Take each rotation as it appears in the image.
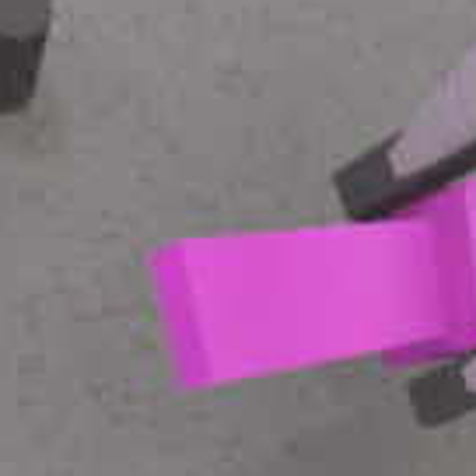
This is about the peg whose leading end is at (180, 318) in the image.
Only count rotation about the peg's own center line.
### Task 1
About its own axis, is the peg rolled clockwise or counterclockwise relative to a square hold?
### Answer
Clockwise

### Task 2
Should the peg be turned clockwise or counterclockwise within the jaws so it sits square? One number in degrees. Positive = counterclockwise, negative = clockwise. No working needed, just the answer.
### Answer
15
